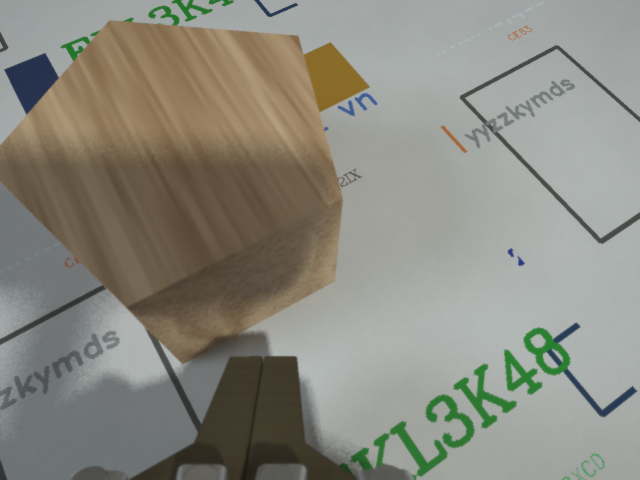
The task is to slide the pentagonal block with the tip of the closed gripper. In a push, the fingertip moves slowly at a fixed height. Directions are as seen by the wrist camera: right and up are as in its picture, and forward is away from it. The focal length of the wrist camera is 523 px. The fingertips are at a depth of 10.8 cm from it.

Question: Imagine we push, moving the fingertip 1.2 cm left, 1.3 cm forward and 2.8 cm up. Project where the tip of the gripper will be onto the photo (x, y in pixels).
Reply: (221, 268)

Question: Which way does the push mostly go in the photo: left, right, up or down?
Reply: up

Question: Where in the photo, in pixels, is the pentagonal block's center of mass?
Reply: (195, 189)

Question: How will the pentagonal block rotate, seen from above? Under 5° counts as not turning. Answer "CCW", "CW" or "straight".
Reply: straight
